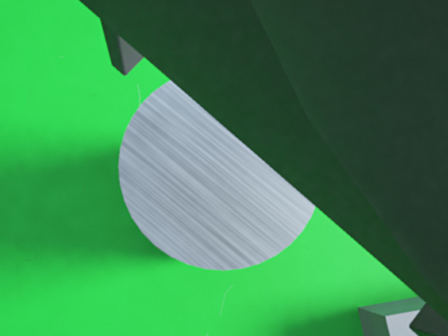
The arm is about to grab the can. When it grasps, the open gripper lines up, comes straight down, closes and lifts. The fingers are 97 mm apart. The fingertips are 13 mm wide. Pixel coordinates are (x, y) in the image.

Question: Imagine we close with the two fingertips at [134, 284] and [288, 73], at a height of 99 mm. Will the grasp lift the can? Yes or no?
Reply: Yes
